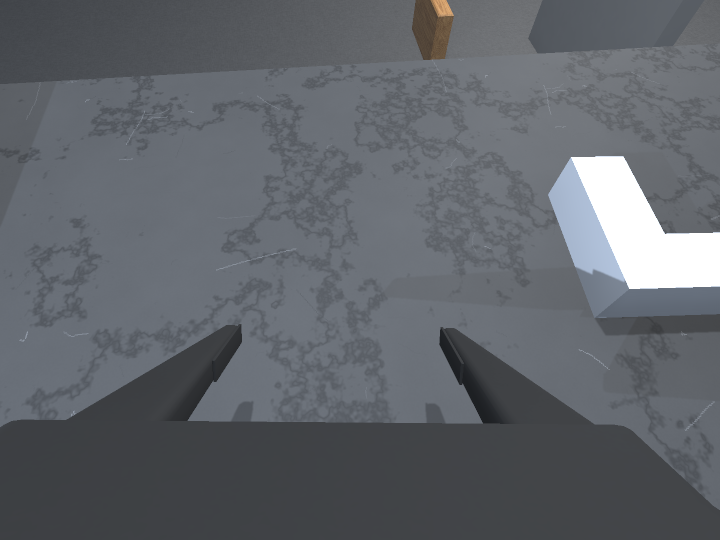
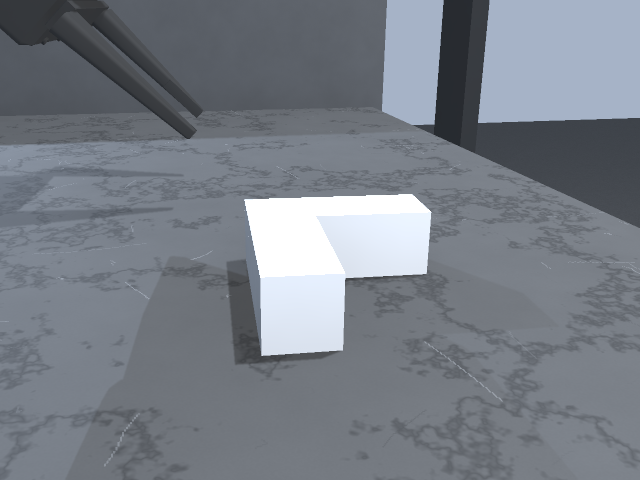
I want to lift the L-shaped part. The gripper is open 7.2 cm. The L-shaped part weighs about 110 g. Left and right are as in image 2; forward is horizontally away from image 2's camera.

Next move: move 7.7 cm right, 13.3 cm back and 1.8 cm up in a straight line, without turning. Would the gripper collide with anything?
No.
